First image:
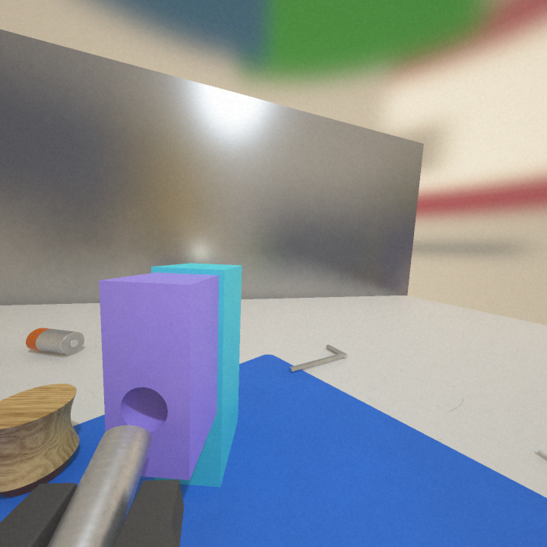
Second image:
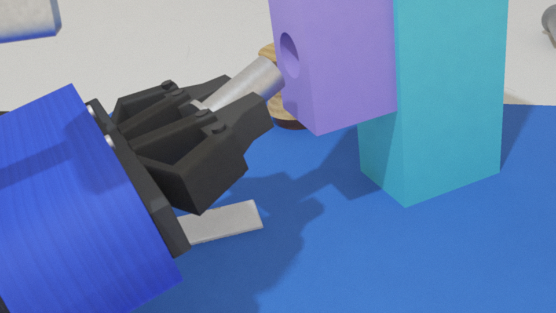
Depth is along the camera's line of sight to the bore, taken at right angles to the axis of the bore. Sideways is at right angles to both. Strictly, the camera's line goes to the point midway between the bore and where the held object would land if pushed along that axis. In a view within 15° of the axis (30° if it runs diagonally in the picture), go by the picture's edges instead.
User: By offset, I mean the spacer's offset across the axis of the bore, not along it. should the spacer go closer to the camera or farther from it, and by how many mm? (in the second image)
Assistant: closer to the camera, 2 mm
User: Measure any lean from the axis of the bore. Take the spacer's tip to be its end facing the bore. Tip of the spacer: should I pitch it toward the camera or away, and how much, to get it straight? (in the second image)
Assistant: Toward, 4°
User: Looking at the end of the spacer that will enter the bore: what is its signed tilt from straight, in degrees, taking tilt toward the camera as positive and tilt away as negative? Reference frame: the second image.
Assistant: -4°
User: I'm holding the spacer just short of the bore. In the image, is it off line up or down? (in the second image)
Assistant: down
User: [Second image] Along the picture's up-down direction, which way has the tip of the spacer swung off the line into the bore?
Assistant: Upward
